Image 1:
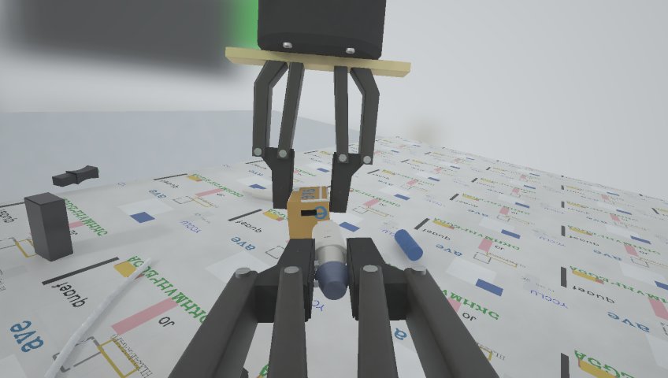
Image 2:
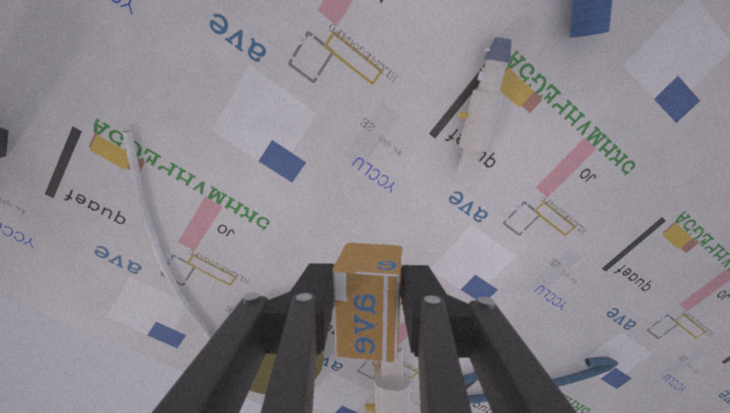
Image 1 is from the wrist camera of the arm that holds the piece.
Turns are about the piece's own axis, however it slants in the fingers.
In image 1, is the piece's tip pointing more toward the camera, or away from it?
away
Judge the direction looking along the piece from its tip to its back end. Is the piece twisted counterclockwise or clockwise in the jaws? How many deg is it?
clockwise, 6°
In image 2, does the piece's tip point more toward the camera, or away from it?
toward
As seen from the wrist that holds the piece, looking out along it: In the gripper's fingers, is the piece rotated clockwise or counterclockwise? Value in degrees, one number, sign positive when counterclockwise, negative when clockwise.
6
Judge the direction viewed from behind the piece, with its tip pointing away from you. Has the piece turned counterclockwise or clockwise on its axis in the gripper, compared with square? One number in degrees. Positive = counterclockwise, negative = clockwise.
6
